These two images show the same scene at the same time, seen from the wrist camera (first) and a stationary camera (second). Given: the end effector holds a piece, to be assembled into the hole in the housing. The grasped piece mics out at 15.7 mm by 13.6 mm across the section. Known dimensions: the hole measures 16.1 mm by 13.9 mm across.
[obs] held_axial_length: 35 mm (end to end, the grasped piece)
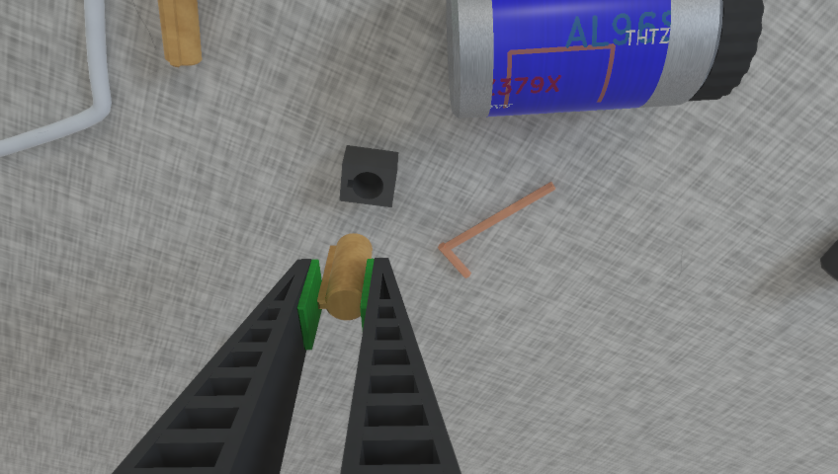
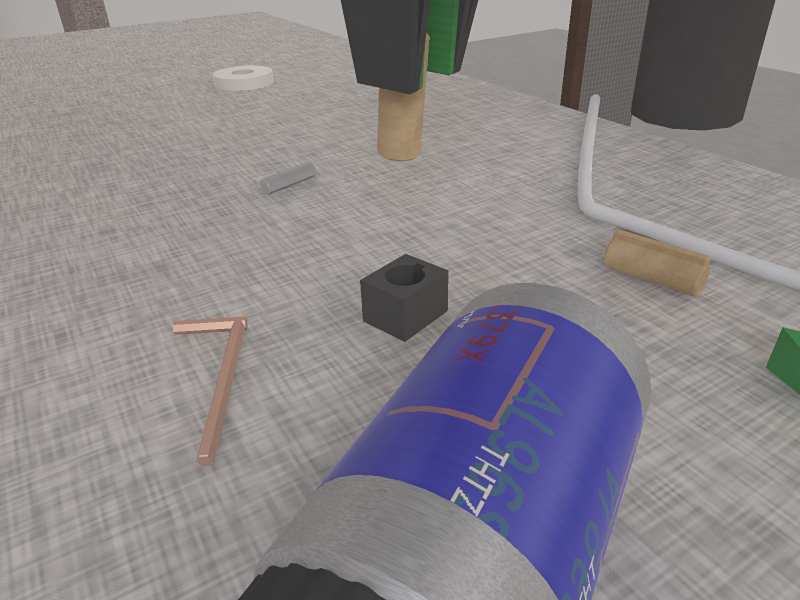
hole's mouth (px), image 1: (367, 185)
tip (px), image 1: (354, 247)
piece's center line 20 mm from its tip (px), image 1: (349, 277)
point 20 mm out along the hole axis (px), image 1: (364, 210)
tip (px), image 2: (398, 153)
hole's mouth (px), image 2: (404, 275)
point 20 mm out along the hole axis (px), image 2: (403, 222)
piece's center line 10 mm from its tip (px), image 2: (400, 121)
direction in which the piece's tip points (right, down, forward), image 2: [-0.05, 0.80, 0.60]
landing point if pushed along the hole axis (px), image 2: (402, 270)
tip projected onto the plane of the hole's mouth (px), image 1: (363, 190)

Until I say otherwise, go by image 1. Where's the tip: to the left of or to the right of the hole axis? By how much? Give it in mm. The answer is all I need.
1.6 mm left

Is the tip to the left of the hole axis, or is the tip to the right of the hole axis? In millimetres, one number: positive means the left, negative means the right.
1.6

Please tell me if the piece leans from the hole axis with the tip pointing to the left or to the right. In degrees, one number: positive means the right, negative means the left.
0

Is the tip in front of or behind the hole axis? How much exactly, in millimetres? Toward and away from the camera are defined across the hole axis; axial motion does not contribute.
2.7 mm behind

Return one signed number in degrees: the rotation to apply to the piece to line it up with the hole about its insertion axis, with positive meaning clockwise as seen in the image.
10

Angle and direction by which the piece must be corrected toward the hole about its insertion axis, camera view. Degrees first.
10° clockwise

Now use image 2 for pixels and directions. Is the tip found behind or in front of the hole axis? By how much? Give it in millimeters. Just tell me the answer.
3.0 mm behind
